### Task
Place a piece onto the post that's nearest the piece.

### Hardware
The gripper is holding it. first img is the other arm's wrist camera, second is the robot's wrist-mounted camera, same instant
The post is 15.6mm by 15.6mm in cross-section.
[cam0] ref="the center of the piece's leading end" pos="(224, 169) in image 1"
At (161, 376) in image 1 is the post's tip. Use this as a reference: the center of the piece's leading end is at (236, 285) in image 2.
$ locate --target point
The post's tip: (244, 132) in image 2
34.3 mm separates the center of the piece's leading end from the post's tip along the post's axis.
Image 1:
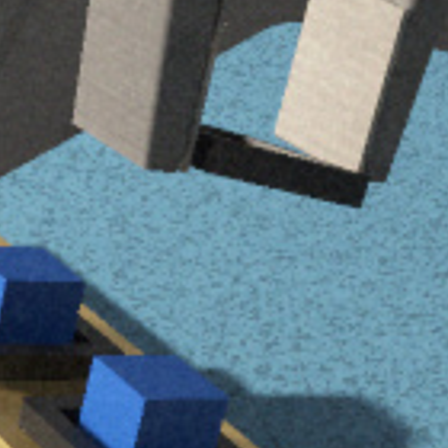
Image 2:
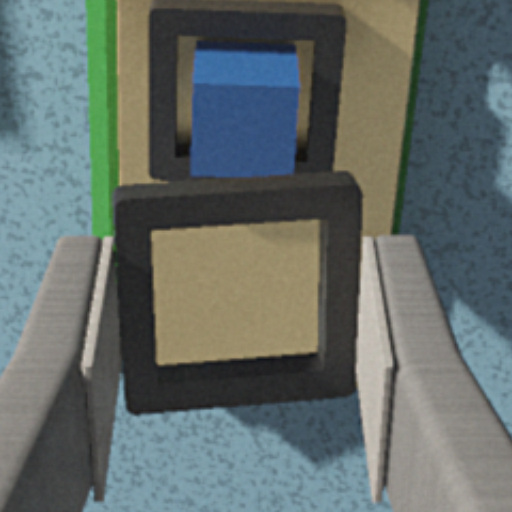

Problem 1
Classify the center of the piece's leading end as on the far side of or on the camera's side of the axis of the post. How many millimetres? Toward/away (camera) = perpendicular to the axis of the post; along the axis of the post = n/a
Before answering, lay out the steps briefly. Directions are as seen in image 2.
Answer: Image 2: leading end at (236, 285), post at (244, 132)
Image 1: leading end at (224, 169), post at (161, 376)
Let g be the gap along the axis, d the offset away from image 2's camera, and s the offset to the right in image 2
s ≈ -1.0 mm
In image 2 it looks 19.4 mm out along the axis: 0.47 g + 0.88 d + 0.01 s = 19.4
In image 1 it looks 30.9 mm out along the axis: 0.93 g - 0.28 d + 0.22 s = 30.9
Solving: g = 34.5 mm, d = 3.6 mm
Answer: far side, 3.6 mm
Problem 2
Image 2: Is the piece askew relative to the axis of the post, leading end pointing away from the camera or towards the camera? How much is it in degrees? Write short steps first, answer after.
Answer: If it were straight, the piece would be seen about 35° from end-on
It's seen about 28° from end-on
Its back end leans 35 - 28 = 7° towards the camera, so its leading end points away from the camera
Answer: away, 7 degrees
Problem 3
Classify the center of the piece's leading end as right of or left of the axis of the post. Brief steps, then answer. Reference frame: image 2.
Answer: Leading end at (236, 285), post at (244, 132)
Gap along the axis ≈ 34.3 mm
Pushed straight on, it lands at (237, 153)
Its miss has a component of 6.8 px left
Scale that way ≈ 6.69 px/mm
Offset = 6.8 / 6.69 = 1.0 mm
Answer: left
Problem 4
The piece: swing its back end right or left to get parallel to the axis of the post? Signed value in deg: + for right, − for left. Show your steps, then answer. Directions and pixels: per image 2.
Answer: Leading end at (236, 285)
10 mm back along its center line: (247, 324)
If it were straight, that would be at (235, 334)
The difference has a component of 11.7 px right
At about 8.37 px/mm, that's 11.7 / 8.37 = 1.4 mm
Its back end leans asin(1.4 / 10) = 8° that way, so its leading end points left
Answer: -8
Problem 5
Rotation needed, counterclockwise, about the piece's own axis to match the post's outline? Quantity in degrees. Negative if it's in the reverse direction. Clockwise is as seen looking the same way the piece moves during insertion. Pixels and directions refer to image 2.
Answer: -2
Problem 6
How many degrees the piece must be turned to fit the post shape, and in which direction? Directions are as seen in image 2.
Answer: 2° clockwise
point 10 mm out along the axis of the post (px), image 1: (176, 316)
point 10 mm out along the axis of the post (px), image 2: (244, 165)
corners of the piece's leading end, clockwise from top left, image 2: (111, 184), (354, 169), (348, 377), (123, 396)
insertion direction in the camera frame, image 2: [0.00, -0.52, 0.85]
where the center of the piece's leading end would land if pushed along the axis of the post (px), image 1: (169, 386)
